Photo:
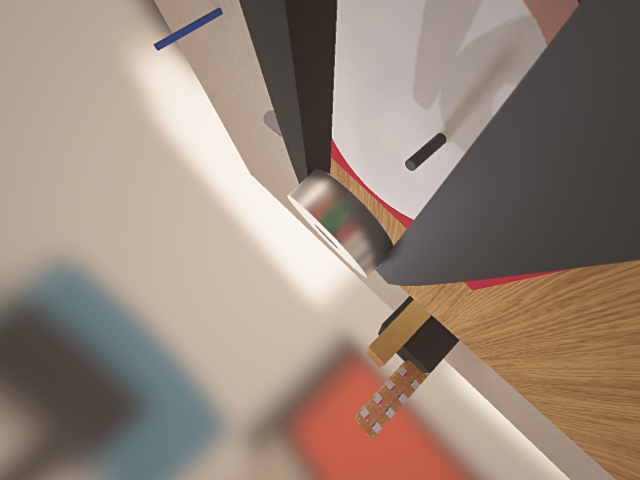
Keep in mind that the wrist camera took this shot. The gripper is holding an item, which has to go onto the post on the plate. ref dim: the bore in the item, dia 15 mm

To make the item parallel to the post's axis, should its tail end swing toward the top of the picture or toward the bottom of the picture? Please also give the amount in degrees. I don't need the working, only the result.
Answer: 3° up
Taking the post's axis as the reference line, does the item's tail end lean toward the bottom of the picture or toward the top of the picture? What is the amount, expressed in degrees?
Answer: 3° down
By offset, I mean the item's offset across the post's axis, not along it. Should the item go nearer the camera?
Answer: No
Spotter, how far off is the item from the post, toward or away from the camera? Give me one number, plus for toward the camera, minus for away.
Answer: +4.9 mm
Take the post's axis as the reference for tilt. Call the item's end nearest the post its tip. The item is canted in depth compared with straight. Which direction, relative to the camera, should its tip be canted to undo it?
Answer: Away from the camera
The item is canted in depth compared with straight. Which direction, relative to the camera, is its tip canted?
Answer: Toward the camera
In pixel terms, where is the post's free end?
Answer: [410, 165]
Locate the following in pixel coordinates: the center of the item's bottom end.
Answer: [352, 211]
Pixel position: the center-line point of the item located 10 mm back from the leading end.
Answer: [335, 228]
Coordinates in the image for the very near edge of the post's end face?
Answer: [413, 162]
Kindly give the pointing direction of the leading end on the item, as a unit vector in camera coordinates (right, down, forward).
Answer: [0.72, -0.69, 0.04]
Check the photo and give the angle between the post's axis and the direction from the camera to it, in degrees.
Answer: 55
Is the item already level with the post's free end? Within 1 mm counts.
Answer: No
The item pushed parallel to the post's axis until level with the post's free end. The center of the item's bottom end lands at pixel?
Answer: [413, 158]
